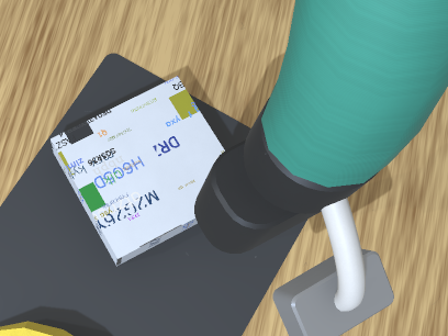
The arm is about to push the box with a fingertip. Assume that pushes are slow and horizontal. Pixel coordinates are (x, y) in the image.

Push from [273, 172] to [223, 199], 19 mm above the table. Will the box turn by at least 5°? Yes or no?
Yes
